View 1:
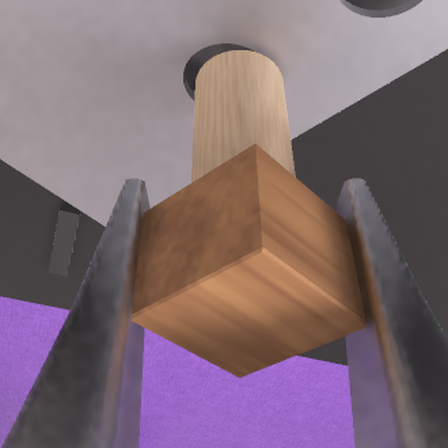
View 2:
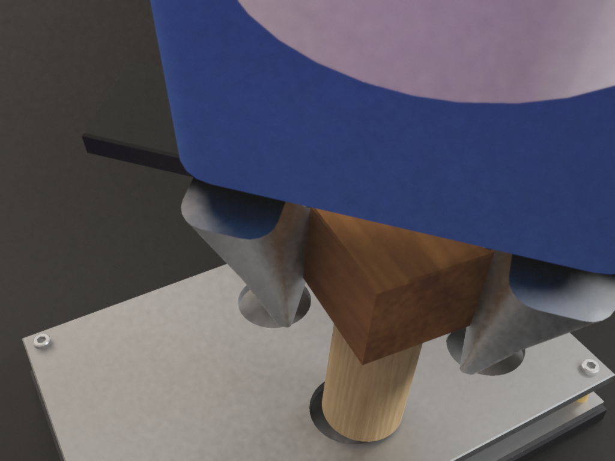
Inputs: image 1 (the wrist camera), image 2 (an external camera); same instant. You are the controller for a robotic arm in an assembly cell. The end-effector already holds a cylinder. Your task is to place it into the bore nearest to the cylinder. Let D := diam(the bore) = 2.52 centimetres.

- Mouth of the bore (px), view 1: (227, 80)
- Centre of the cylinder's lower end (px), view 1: (239, 86)
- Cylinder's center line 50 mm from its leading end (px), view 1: (245, 231)
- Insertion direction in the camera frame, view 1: [0.08, -0.67, 0.74]
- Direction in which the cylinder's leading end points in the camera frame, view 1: [0.00, -0.67, 0.74]
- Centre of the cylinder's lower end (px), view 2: (362, 406)
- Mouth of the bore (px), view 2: (351, 407)
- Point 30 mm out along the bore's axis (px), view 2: (355, 341)
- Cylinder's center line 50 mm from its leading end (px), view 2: (387, 289)
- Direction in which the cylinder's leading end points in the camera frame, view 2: [-0.08, 0.75, 0.66]
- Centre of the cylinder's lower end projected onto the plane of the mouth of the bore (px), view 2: (362, 410)
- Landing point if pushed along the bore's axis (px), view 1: (239, 81)
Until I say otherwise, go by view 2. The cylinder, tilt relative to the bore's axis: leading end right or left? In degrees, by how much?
Left, 5°
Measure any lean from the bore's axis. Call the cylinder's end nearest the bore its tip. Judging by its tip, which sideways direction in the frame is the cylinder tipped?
Left
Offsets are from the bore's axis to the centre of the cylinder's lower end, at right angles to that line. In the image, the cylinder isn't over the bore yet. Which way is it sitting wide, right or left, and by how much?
Right, 3 mm
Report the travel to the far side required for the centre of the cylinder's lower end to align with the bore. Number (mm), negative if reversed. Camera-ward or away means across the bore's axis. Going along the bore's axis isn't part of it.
+1
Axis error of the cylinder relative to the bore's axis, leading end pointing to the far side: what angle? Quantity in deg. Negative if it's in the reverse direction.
0
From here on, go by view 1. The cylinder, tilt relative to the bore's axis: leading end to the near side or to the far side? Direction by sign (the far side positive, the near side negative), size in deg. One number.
+1
